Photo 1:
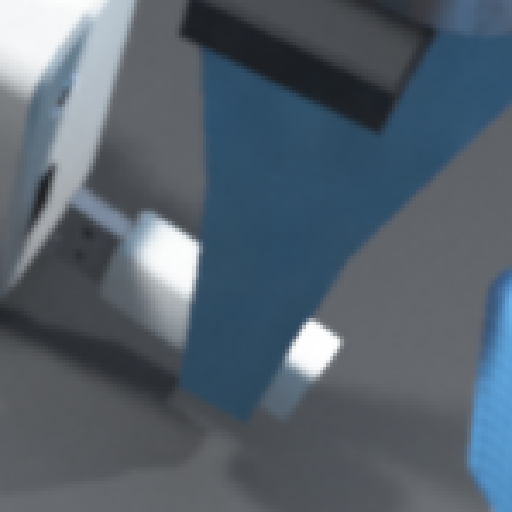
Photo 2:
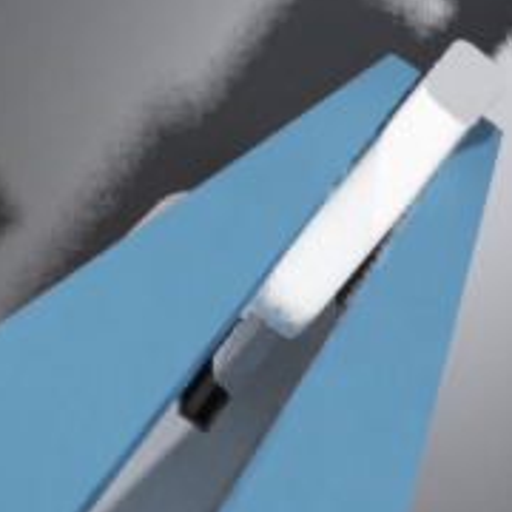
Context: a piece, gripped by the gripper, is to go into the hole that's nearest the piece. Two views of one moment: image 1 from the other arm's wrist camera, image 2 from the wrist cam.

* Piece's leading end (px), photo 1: [67, 215]
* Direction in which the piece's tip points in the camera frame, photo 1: [-0.80, -0.56, 0.20]
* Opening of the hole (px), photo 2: [222, 365]
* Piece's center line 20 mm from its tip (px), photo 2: [358, 208]
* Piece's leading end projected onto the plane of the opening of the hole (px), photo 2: [225, 371]
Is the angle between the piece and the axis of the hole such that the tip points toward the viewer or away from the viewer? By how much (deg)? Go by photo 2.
3.2° toward
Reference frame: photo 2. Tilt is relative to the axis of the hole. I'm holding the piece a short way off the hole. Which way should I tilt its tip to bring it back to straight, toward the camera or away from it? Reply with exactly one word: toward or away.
away
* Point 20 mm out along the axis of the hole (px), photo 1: [168, 269]
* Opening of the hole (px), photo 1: [41, 197]
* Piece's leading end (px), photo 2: [247, 341]
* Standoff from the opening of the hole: 4 mm
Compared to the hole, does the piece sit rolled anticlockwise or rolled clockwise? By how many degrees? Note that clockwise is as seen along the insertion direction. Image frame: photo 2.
0.0°
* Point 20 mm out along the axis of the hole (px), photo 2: [321, 231]
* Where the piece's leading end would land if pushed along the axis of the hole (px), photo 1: [39, 199]
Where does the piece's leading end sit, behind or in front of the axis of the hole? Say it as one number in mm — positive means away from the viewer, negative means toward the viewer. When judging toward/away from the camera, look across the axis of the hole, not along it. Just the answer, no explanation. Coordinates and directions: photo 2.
0
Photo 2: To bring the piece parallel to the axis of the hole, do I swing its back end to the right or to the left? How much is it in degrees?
3.9° left
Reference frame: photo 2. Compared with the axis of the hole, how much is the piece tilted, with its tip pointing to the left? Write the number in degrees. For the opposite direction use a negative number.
+3.9
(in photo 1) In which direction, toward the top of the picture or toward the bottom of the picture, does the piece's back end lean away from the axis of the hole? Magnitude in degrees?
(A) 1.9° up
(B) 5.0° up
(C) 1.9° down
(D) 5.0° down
D
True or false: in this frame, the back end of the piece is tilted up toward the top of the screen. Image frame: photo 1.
False
